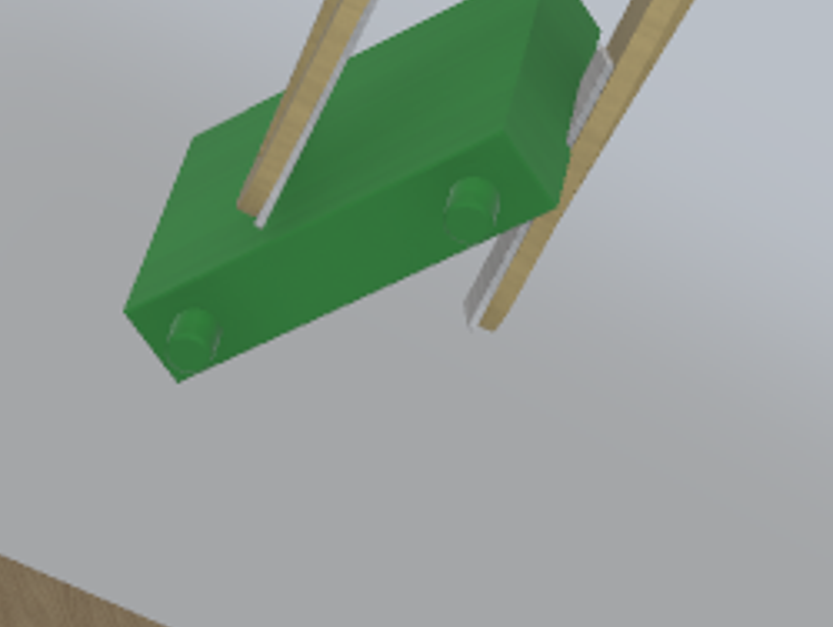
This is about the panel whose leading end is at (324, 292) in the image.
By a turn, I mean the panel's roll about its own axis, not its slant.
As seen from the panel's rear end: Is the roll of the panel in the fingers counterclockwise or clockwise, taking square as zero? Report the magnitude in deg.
32 degrees counterclockwise
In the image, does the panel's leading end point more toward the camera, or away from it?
toward
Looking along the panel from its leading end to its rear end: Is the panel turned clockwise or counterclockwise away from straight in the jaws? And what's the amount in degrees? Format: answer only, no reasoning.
32 degrees clockwise
